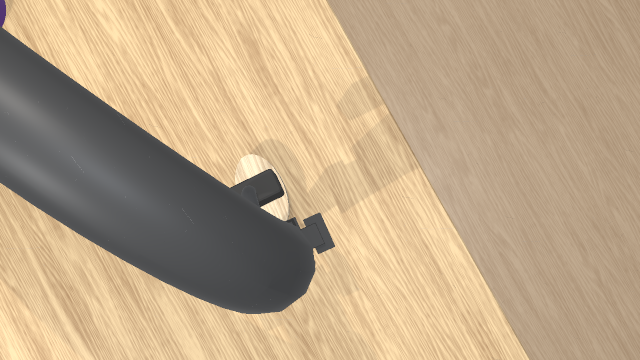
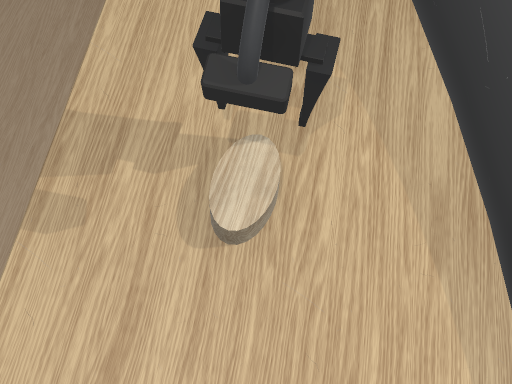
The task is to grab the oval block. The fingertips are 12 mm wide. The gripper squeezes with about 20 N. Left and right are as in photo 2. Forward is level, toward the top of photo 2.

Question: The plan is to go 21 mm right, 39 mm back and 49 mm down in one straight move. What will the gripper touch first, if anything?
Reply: The oval block
